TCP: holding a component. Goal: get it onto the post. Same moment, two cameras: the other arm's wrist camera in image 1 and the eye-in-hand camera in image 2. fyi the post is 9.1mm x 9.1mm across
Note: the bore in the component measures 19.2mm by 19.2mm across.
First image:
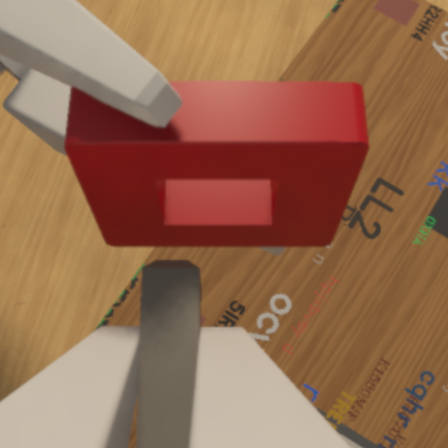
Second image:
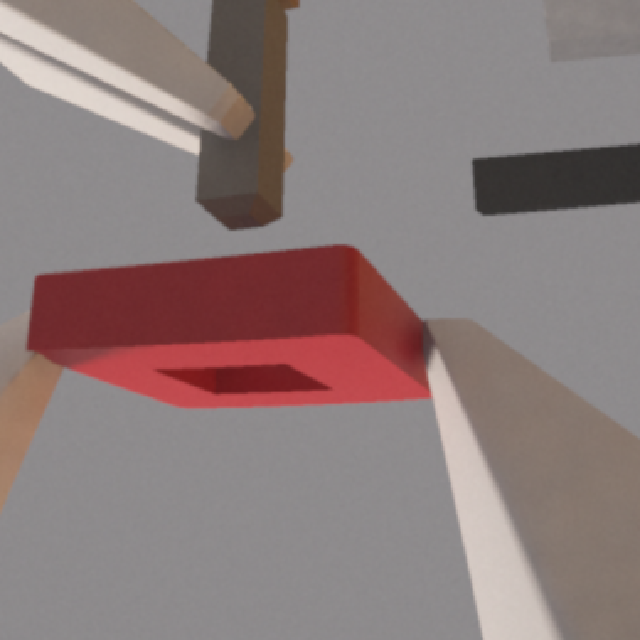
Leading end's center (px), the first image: (217, 204)
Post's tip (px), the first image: (172, 264)
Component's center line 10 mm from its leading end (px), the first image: (217, 150)
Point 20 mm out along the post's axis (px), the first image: (176, 155)
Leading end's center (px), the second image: (249, 309)
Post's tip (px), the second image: (239, 222)
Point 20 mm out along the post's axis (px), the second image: (233, 366)
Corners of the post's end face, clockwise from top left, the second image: (214, 218), (248, 213), (263, 227), (230, 231)
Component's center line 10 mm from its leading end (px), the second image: (246, 379)
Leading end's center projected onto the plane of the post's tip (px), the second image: (251, 241)
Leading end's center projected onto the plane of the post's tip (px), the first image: (217, 262)
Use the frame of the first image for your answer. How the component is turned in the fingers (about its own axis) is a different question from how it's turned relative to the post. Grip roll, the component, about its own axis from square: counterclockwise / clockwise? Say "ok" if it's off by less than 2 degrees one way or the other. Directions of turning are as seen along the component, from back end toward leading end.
Counterclockwise
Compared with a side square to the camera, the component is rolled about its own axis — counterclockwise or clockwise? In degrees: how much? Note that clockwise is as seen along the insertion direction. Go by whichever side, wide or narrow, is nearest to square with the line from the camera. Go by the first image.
Clockwise, 1 degree
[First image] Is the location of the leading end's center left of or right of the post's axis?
Right
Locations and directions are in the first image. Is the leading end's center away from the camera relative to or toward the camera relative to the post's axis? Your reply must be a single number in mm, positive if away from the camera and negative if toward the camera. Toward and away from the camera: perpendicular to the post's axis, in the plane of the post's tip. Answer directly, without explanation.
-2
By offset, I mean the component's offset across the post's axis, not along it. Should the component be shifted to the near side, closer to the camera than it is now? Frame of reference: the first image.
No
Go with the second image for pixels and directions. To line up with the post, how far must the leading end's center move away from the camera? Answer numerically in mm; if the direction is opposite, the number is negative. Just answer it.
-7
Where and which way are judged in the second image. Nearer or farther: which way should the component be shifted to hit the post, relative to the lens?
Nearer
